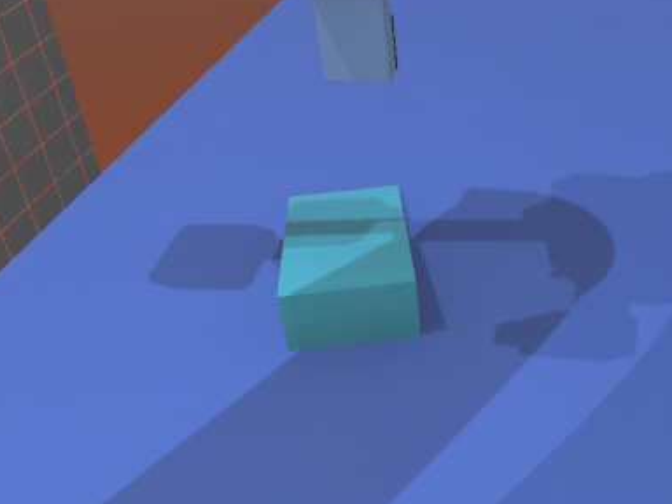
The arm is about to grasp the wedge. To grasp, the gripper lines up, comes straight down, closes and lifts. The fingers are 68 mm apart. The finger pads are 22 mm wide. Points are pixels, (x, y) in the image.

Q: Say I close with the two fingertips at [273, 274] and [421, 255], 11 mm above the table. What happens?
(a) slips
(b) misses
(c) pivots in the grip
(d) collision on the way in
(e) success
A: e
